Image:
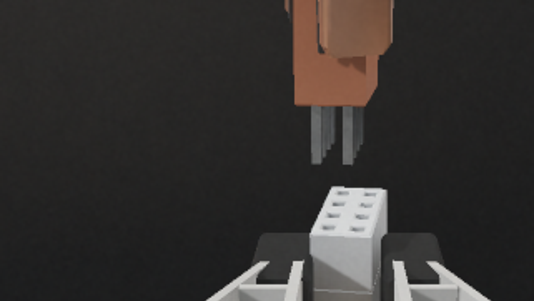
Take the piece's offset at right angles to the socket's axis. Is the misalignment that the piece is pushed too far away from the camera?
No
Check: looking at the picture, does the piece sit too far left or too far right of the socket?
Too far left
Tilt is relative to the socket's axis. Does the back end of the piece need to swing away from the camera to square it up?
No
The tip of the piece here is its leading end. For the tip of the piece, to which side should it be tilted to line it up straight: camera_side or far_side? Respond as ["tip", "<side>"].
["tip", "far_side"]
